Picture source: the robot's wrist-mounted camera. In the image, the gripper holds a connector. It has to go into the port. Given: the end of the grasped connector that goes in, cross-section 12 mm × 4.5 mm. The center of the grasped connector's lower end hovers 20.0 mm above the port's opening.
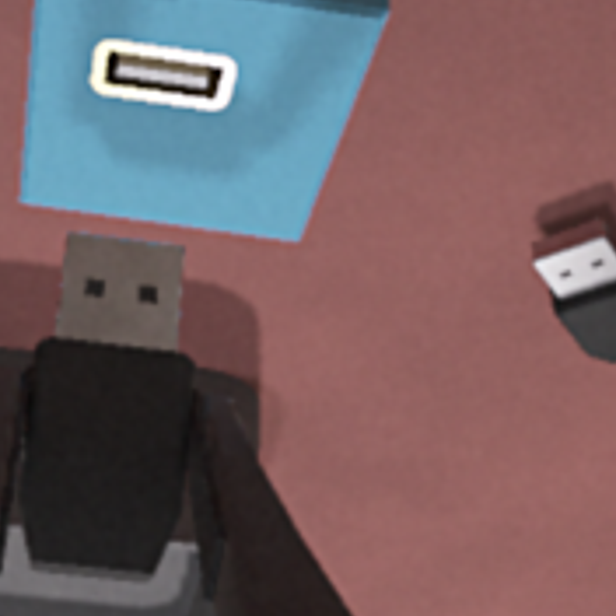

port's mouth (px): (163, 75)
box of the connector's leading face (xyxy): [64, 229, 186, 261]
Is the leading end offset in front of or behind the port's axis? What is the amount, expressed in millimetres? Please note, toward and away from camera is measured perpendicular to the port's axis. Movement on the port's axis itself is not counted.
4.3 mm behind
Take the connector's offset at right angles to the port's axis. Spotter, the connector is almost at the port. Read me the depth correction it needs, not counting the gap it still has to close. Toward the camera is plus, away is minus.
+4.3 mm
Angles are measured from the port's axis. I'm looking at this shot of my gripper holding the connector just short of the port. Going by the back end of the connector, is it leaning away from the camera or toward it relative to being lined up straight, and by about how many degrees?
Away from the camera, 17°
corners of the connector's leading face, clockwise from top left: (66, 229), (186, 244), (179, 261), (64, 246)
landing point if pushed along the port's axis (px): (138, 102)
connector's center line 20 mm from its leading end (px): (105, 436)
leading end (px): (124, 245)
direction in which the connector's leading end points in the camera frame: [0.10, -0.97, 0.23]
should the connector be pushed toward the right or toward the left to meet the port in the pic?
toward the right
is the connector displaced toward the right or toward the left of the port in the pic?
toward the left
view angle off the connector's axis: 68°
